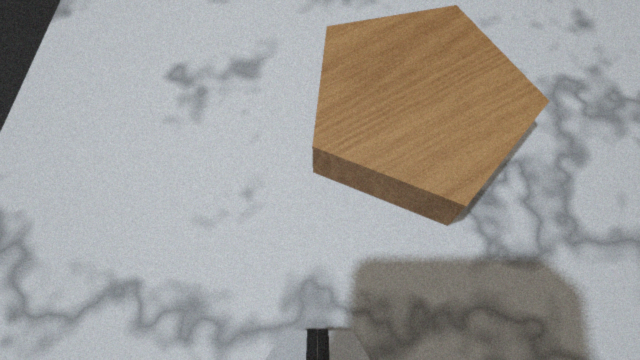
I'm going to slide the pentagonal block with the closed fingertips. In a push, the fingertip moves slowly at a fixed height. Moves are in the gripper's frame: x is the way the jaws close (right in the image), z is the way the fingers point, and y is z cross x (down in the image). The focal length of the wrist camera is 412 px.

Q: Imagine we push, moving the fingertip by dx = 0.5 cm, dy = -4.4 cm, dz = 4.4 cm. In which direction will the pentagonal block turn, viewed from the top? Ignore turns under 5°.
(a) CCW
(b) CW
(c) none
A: b
